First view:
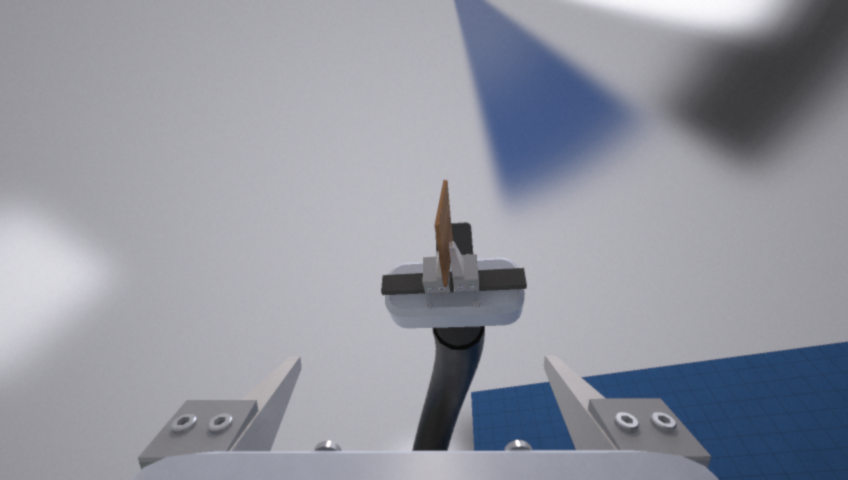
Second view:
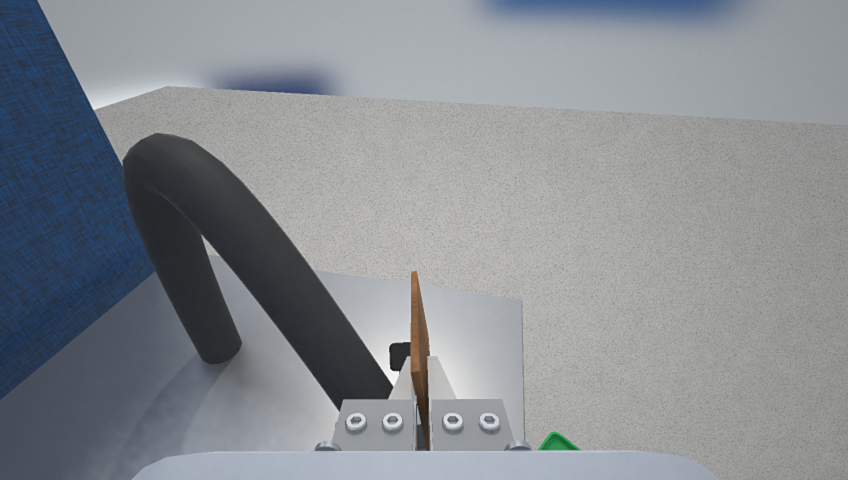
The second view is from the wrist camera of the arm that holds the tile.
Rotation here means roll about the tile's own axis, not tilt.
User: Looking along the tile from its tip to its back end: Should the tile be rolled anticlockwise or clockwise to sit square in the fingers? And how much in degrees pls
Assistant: 9 degrees anticlockwise
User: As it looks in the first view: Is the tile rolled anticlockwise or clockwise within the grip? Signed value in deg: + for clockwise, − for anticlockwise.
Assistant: 9
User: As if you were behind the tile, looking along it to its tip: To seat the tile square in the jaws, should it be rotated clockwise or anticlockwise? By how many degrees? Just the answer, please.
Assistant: 9 degrees clockwise
